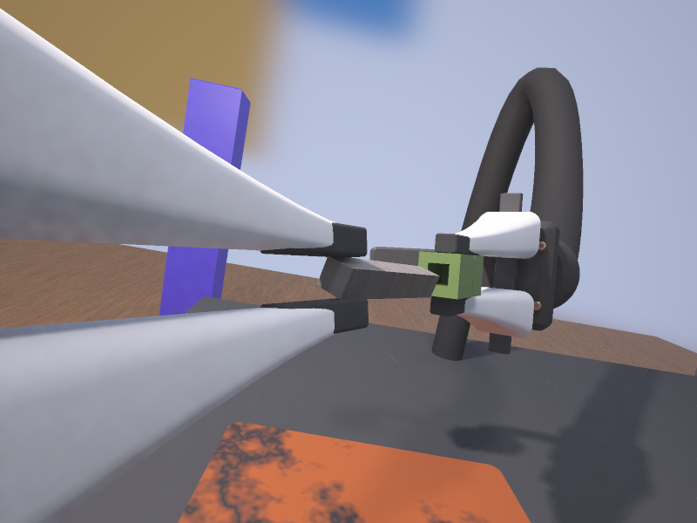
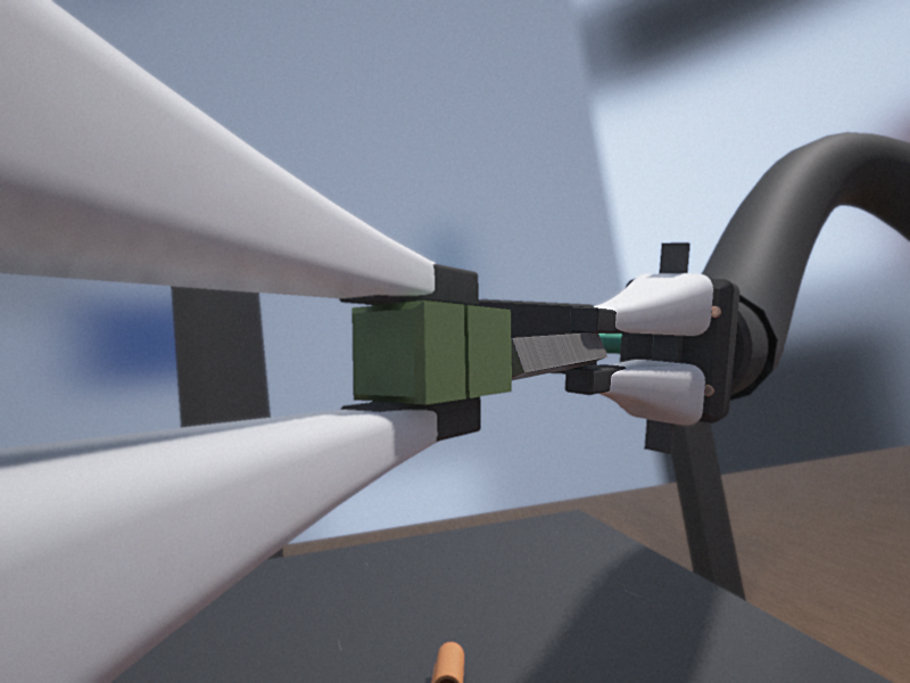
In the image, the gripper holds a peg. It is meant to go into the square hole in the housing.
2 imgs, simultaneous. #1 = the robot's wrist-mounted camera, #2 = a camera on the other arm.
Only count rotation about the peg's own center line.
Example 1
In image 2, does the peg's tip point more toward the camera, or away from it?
toward

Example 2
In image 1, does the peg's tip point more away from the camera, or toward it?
away

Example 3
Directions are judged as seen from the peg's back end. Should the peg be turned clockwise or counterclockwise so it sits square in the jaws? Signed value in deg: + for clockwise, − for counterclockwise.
-26
